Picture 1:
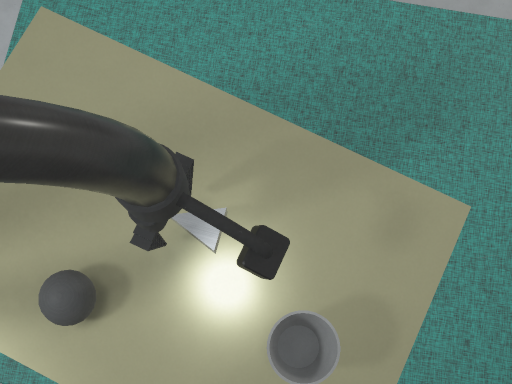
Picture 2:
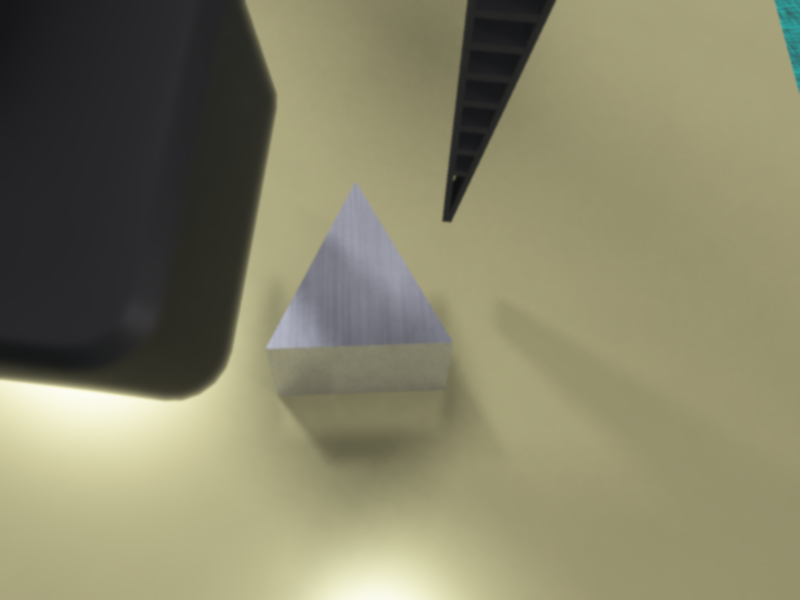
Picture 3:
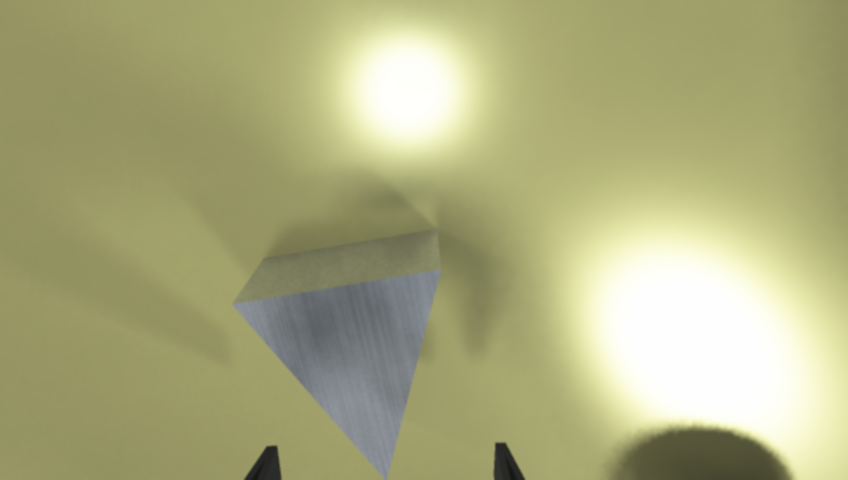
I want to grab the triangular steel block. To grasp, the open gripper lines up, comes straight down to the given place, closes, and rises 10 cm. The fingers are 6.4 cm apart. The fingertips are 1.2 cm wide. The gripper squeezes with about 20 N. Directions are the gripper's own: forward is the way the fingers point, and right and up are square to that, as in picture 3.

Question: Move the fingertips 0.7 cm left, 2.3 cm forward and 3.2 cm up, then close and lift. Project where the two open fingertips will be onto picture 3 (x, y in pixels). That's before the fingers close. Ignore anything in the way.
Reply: (265, 328) and (467, 326)

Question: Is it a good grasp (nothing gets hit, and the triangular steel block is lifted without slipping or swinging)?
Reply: Yes

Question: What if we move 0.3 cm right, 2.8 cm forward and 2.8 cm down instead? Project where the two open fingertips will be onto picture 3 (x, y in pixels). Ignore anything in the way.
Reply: (313, 464) and (488, 461)
